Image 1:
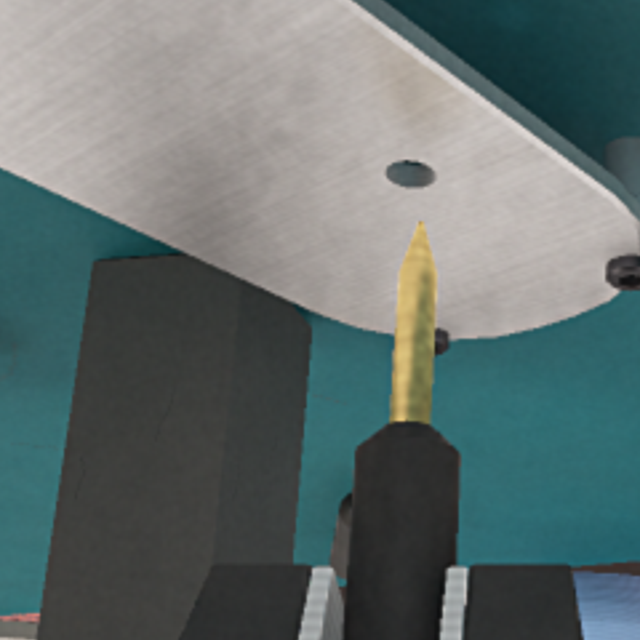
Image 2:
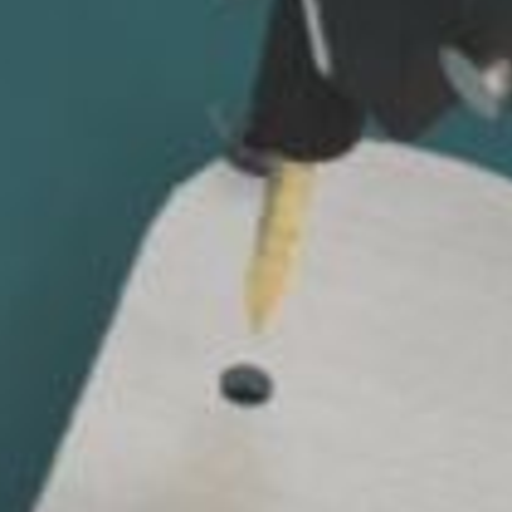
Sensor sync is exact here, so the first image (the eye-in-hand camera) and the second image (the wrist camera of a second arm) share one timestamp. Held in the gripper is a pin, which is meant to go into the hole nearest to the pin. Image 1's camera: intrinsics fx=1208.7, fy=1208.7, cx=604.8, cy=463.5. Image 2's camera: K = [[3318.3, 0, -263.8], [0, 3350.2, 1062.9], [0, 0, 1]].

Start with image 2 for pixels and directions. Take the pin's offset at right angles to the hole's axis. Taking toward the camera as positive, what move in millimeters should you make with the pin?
1.0 mm
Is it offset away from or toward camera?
Away
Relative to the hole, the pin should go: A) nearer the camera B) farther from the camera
A
